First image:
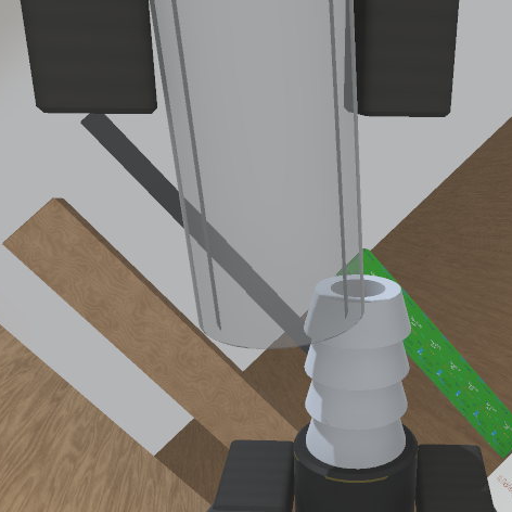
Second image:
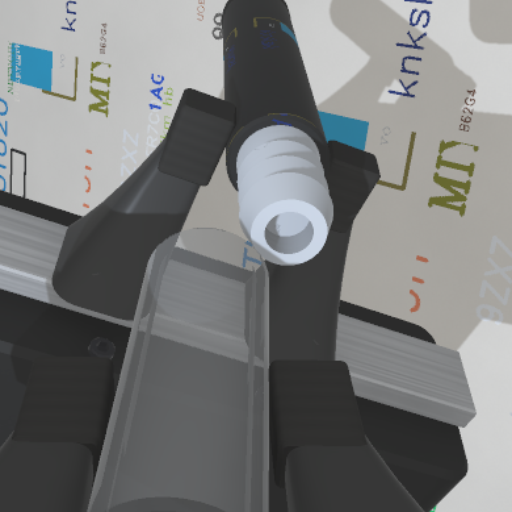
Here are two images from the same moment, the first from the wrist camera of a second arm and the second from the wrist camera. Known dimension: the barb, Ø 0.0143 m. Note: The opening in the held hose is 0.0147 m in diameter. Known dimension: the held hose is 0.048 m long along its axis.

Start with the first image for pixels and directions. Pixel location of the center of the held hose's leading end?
(282, 314)

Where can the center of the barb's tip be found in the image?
(358, 287)

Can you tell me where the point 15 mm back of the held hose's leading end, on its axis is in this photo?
(270, 180)

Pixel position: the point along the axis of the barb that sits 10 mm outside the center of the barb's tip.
(359, 211)

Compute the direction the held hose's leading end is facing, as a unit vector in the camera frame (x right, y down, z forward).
[0.03, 0.91, 0.41]

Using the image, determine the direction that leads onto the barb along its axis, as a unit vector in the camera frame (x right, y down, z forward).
[-0.02, 0.92, 0.38]

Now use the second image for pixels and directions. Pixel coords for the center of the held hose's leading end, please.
(207, 279)

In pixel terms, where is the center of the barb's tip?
(289, 233)

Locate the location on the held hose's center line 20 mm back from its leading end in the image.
(196, 369)

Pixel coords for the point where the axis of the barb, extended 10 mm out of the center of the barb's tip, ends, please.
(295, 271)

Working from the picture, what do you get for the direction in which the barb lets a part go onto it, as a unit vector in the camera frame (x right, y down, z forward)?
[0.01, -0.50, 0.86]

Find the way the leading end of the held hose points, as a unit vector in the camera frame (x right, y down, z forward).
[0.07, -0.51, 0.86]

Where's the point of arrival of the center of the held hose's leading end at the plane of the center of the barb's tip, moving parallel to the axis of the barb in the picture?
(207, 277)

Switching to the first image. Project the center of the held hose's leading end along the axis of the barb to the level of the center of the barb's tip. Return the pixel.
(283, 319)

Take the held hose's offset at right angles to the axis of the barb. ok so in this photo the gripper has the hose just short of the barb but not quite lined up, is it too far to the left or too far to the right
too far to the left

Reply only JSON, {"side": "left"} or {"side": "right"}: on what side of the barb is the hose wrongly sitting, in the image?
{"side": "left"}

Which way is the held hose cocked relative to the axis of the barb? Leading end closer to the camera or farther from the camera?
Farther

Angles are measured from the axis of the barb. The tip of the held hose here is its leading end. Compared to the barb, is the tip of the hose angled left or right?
Right.

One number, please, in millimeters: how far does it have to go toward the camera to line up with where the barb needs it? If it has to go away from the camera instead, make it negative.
-10.9 mm

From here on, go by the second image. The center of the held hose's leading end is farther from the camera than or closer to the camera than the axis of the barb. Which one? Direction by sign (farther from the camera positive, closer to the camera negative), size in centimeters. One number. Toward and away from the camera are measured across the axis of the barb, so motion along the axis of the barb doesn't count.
0.67

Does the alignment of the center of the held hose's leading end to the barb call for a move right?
Yes

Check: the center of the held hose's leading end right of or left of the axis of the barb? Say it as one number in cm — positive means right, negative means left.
-1.25

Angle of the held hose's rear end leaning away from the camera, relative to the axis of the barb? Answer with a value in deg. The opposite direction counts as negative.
0
